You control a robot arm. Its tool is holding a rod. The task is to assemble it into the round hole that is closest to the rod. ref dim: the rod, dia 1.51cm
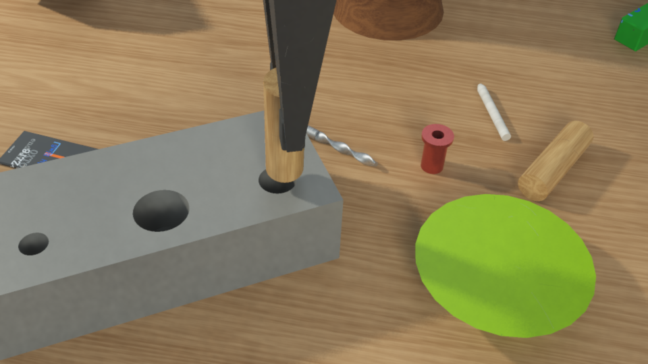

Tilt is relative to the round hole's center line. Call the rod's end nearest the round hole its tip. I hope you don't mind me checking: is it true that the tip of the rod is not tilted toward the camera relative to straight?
Yes

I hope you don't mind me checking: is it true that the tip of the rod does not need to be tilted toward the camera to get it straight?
No

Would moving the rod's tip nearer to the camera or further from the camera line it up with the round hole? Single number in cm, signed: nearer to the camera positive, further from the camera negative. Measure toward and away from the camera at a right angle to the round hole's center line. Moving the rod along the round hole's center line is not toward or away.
0.03

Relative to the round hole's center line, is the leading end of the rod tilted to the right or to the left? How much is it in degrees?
Left, 1°

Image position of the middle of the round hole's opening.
[277, 179]

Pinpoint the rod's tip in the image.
[284, 167]

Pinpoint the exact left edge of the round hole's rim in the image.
[258, 180]

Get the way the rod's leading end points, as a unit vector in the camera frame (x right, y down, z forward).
[-0.05, 0.59, 0.81]

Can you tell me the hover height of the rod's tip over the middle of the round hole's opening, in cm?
0.68 cm

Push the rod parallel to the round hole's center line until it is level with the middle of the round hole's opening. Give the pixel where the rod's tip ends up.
[284, 178]
